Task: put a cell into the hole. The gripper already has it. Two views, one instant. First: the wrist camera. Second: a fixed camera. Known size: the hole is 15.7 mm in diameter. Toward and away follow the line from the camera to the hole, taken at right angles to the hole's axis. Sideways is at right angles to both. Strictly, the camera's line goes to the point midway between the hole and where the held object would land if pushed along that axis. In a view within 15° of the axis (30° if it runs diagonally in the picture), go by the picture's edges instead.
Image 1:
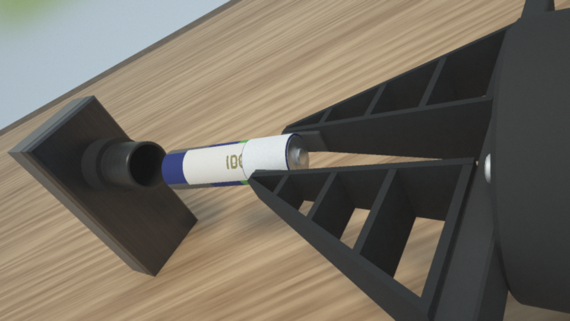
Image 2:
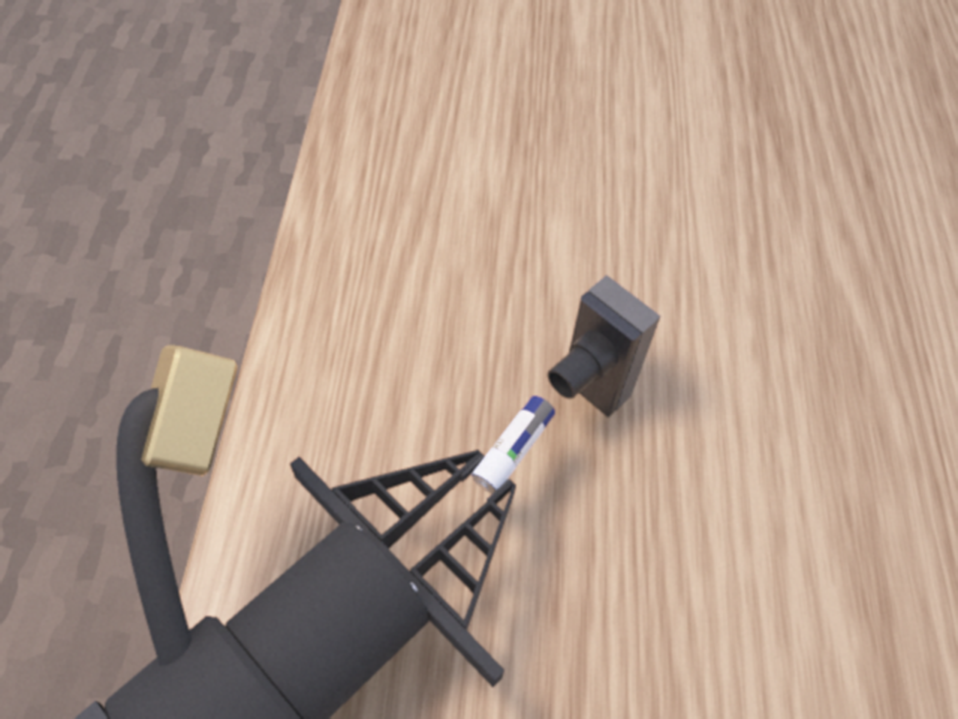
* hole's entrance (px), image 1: (148, 165)
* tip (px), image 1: (176, 170)
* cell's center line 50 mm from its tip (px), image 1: (298, 157)
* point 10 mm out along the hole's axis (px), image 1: (164, 165)
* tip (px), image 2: (543, 405)
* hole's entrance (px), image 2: (560, 384)
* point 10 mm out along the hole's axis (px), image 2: (546, 397)
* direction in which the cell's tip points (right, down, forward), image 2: [0.58, -0.70, 0.41]
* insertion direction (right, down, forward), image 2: [0.71, -0.59, 0.39]
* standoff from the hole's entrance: 12.7 mm
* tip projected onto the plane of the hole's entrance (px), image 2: (561, 389)
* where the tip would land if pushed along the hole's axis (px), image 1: (155, 169)
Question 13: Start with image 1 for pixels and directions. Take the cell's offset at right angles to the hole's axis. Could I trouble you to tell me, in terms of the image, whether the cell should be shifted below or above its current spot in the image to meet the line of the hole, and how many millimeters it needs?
Above, 1.5 mm
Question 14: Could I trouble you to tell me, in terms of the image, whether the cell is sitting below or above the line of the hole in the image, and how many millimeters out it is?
Below, 1.5 mm
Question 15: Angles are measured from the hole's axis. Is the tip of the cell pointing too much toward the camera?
Yes
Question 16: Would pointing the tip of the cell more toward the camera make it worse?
Yes
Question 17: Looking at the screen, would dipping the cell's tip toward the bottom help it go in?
No
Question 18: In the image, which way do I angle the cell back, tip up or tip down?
Tip up
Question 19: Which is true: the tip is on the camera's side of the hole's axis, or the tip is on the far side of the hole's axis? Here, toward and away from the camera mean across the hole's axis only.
far side
